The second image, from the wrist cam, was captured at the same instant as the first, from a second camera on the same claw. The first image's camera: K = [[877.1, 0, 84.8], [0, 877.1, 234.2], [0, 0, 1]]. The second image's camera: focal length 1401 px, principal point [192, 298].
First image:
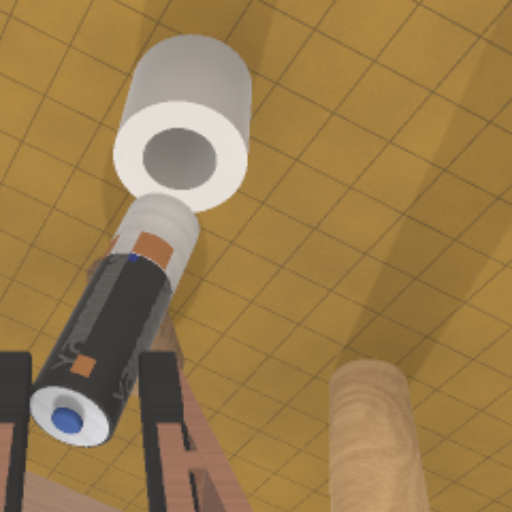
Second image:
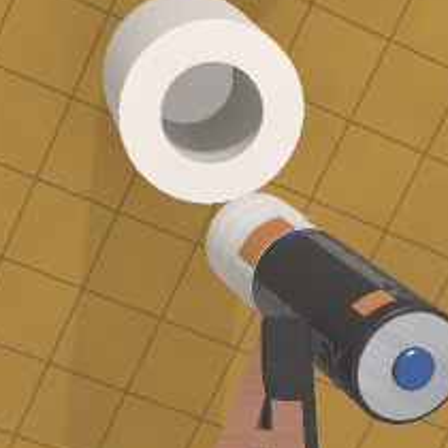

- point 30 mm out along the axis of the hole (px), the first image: [165, 241]
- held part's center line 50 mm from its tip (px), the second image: [410, 367]
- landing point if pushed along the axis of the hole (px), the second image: [212, 173]
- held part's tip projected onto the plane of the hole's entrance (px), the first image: [181, 121]
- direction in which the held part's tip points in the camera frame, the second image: [-0.32, -0.32, 0.89]
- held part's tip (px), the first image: [163, 222]
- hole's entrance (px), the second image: [212, 113]
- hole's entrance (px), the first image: [179, 159]
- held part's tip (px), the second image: [252, 240]
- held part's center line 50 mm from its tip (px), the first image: [68, 417]
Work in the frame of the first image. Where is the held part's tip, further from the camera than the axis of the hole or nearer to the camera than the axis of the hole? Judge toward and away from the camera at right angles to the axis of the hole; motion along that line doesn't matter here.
nearer
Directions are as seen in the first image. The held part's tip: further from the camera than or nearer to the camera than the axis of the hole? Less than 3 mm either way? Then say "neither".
nearer
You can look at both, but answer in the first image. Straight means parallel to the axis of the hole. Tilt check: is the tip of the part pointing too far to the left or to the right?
right
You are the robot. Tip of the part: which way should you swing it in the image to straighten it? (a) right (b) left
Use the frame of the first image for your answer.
b
